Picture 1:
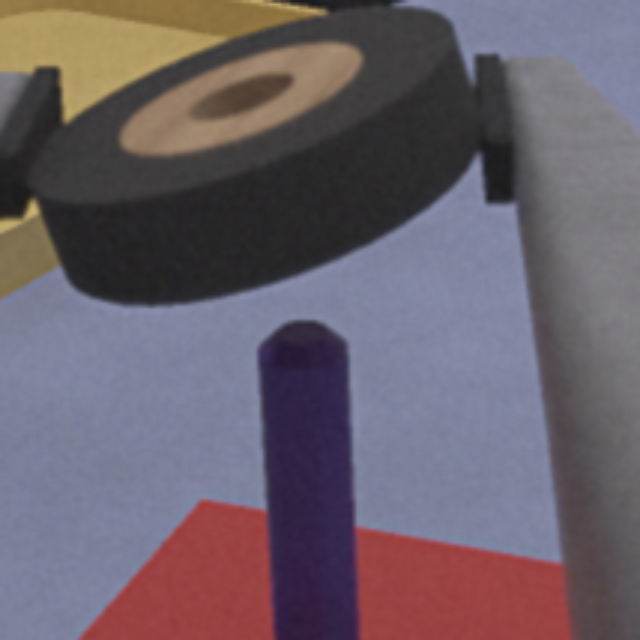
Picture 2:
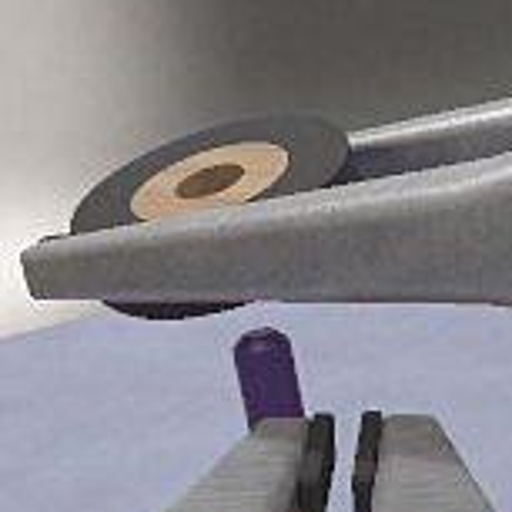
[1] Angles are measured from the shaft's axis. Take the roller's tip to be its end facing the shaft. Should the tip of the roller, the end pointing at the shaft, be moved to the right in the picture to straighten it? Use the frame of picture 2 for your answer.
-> No
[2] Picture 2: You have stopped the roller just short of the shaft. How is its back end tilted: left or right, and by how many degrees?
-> Left, 8°
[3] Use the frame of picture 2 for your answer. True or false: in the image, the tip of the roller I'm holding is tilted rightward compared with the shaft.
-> True
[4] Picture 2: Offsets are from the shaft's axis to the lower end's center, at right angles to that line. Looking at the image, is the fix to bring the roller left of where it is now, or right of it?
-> The fix is to bring it right.
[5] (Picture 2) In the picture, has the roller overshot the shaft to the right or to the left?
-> It has overshot to the left.
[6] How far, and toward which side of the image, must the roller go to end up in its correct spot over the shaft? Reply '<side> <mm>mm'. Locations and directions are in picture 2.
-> right 0.9mm
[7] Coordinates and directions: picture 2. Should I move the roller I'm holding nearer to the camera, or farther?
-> I should move it farther.
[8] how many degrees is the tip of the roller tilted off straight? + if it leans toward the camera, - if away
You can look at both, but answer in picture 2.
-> -14°
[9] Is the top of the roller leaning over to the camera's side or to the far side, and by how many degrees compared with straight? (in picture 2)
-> To the camera's side, 14 degrees.
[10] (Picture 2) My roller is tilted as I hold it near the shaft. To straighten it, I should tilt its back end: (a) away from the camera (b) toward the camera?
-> a
